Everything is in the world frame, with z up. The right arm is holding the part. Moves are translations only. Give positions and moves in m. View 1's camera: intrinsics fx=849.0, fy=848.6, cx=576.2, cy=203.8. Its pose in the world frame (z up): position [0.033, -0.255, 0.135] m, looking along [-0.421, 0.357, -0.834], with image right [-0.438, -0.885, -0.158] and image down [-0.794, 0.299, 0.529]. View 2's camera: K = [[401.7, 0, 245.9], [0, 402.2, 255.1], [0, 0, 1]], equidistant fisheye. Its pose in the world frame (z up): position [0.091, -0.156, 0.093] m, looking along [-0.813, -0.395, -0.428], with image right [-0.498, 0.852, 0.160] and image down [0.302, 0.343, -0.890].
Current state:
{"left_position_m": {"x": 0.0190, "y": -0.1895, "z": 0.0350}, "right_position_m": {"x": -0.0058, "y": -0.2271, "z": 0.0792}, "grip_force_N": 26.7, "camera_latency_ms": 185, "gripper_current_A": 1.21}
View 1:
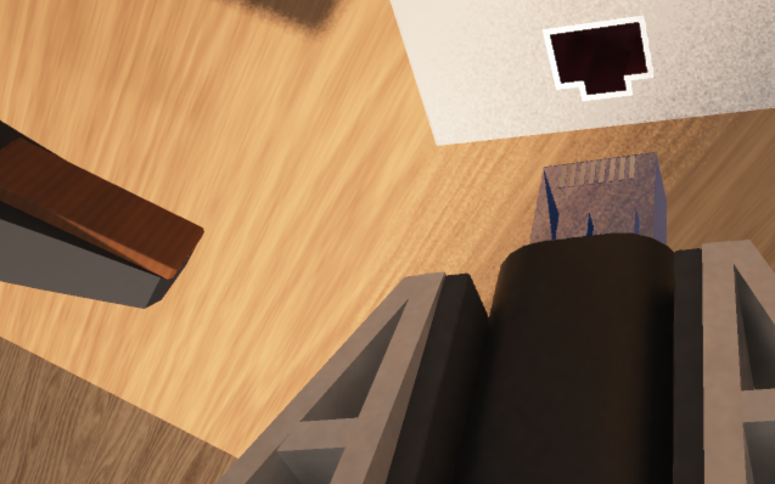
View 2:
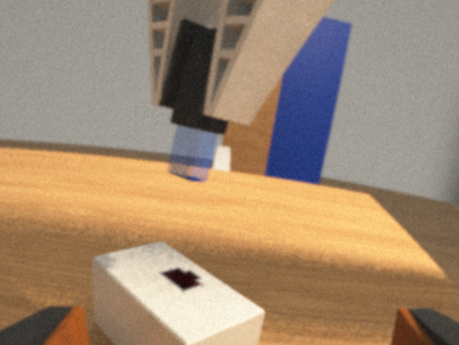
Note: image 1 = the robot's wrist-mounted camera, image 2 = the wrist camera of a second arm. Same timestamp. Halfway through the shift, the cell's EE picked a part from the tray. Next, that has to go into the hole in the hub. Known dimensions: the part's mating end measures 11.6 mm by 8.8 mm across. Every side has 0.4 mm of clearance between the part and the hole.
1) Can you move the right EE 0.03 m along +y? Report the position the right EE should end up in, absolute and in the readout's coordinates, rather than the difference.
{"x": -0.0058, "y": -0.1971, "z": 0.0792}
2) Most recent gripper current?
1.21 A
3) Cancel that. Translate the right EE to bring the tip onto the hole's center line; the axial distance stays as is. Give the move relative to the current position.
{"x": 0.0030, "y": 0.0043, "z": 0.0000}
